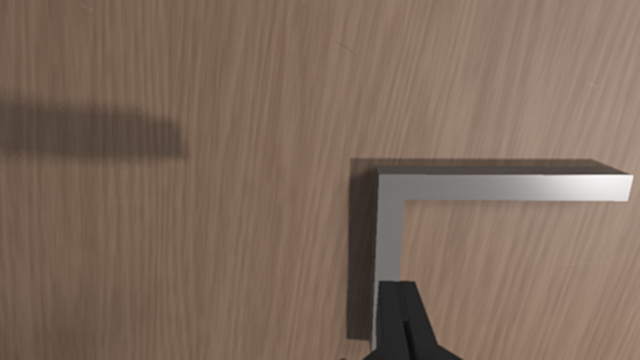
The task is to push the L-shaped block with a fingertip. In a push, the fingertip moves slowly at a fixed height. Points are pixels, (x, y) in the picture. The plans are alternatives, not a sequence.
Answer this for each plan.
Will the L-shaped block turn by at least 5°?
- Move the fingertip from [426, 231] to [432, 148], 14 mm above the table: Yes.
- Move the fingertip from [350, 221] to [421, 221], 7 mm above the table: No.
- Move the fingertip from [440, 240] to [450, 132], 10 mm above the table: No.
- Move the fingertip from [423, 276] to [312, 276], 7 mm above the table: Yes.
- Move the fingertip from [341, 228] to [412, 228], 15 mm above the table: No.
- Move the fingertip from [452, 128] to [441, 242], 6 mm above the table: No.
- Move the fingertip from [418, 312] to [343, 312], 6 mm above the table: Yes.
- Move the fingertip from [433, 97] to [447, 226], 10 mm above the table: No.
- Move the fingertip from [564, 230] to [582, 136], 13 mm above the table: Yes.
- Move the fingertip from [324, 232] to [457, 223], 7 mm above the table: No.
